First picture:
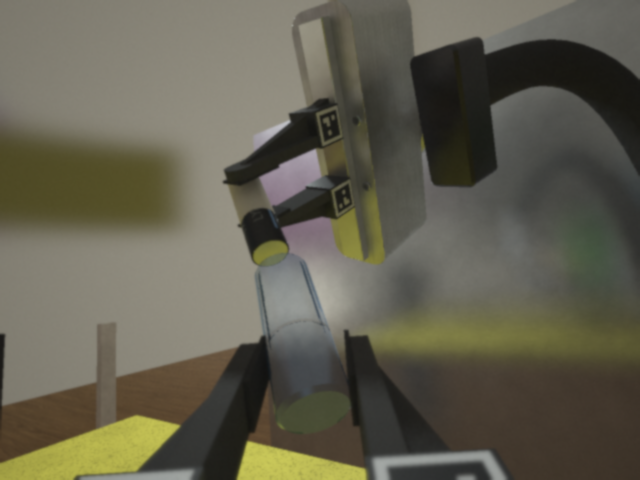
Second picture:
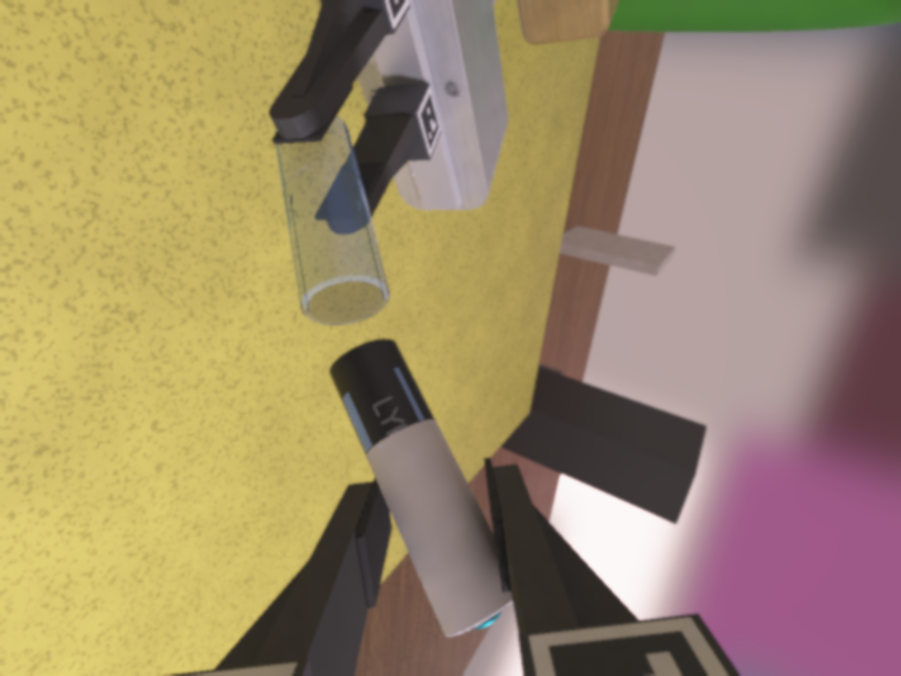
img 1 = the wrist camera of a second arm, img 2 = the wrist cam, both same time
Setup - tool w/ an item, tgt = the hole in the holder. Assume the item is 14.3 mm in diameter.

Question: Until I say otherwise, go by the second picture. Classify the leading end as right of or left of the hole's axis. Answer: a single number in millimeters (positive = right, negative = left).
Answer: 1.0
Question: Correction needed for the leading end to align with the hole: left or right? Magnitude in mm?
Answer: left, 1.0 mm
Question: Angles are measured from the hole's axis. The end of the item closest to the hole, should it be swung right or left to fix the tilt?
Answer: It should be swung right.
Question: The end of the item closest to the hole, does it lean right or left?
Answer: It leans left.
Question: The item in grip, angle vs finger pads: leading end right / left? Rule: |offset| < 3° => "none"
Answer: left
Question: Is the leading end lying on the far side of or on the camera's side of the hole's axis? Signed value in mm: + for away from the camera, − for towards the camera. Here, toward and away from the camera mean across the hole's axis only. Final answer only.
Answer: 1.9
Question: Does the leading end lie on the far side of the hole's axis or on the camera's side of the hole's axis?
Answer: far side
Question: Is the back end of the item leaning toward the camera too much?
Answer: No
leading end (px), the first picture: (270, 253)
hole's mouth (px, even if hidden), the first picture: (281, 274)
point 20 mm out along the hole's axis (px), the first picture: (273, 241)
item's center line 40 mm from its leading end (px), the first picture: (246, 189)
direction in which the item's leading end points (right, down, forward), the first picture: [0.36, 0.66, -0.66]
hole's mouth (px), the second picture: (346, 303)
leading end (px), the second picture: (362, 357)
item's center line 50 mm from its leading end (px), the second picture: (485, 613)
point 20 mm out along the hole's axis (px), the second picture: (365, 392)
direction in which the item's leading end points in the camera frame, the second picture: [-0.46, -0.82, 0.34]
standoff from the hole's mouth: 11.8 mm
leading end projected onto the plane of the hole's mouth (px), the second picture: (352, 307)
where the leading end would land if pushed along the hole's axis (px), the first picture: (275, 274)
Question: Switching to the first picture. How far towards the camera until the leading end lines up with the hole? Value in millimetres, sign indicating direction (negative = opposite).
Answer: -0.6
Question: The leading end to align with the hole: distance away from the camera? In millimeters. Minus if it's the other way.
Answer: 0.6
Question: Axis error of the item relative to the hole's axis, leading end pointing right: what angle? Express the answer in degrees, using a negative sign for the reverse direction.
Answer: 5.6
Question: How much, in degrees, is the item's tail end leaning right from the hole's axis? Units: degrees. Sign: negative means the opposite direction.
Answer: -5.6
